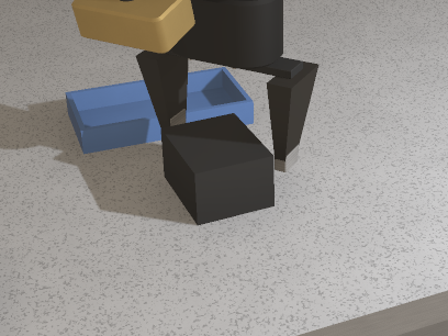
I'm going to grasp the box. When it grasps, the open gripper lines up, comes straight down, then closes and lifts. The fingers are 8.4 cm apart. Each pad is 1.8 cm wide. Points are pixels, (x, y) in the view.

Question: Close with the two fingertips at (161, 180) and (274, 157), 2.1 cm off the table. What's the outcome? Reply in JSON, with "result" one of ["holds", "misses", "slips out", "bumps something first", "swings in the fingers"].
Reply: {"result": "holds"}
